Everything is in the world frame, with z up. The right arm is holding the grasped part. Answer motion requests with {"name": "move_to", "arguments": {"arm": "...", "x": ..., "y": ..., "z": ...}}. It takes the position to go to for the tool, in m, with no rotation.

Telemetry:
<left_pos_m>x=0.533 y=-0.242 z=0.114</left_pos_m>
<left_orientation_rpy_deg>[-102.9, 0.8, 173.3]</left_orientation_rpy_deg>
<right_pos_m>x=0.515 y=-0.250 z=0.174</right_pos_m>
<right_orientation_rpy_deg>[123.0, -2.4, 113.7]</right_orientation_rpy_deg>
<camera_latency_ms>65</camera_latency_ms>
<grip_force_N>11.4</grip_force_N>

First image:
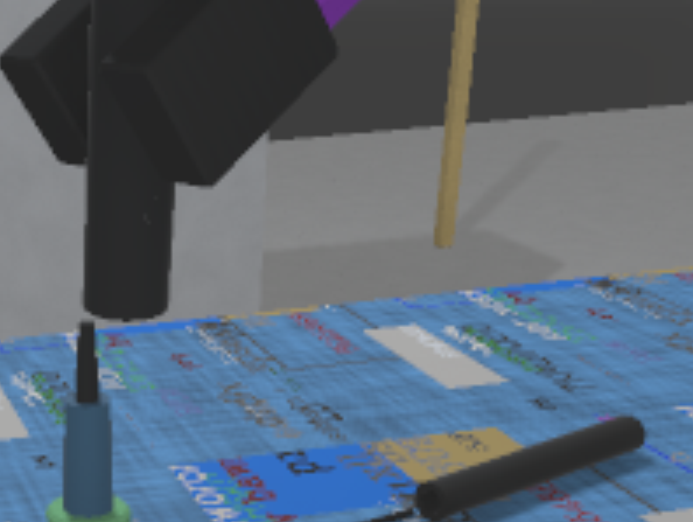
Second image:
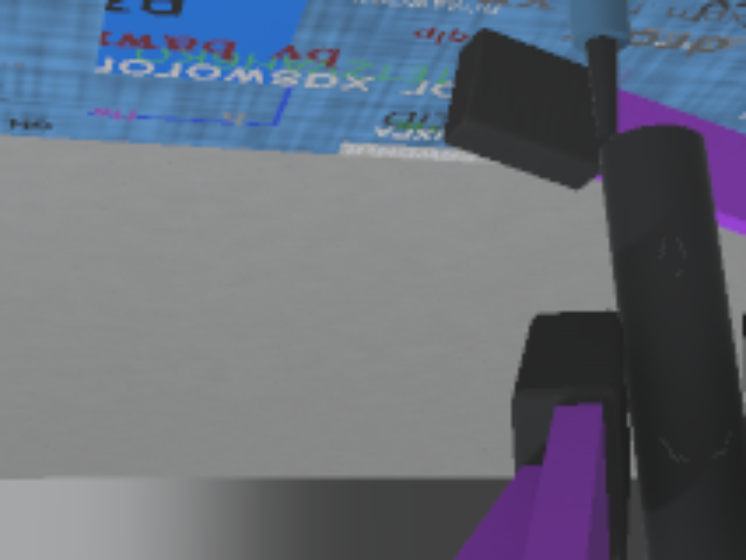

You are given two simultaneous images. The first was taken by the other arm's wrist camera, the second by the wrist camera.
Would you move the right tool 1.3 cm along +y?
{"name": "move_to", "arguments": {"arm": "right", "x": 0.515, "y": -0.237, "z": 0.174}}
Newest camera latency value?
65 ms
